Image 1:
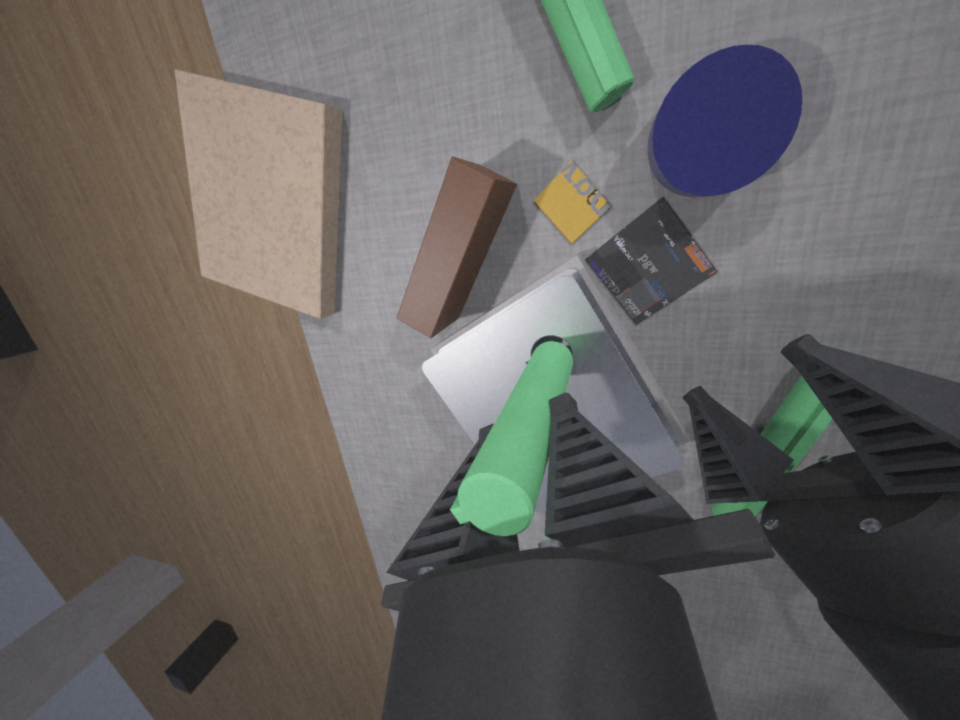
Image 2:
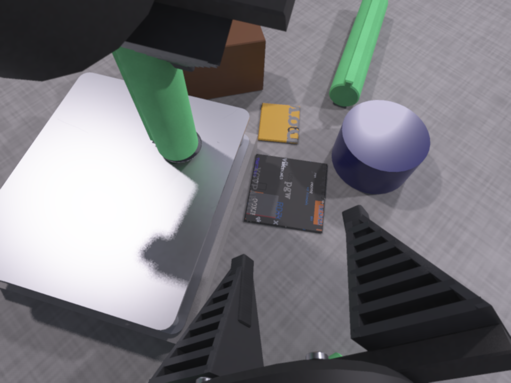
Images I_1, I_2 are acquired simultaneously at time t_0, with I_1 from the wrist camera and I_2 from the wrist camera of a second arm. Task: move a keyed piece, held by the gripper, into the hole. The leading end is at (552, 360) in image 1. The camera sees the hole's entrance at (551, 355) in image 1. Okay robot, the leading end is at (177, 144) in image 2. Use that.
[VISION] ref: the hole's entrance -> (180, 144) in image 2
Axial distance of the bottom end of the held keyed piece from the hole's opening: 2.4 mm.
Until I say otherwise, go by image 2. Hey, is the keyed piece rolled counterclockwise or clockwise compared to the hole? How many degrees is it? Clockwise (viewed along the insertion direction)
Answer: 1° clockwise
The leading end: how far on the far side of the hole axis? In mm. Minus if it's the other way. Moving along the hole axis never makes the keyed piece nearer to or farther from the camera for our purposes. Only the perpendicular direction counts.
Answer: -1.3
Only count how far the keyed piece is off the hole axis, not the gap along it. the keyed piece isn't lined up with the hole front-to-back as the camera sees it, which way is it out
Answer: forward, toward the camera
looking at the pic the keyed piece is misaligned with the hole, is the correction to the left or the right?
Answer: to the right
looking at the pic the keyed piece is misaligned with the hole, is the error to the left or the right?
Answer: to the left
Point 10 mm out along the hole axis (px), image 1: (548, 363)
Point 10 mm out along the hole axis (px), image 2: (176, 131)
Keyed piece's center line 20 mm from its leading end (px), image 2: (169, 117)
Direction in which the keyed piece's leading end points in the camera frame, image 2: [-0.02, 0.45, 0.90]
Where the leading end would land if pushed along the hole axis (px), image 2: (178, 146)
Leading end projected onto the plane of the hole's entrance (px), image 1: (553, 358)
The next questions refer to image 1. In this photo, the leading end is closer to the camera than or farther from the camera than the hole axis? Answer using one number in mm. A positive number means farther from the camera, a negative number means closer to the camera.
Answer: +1.1
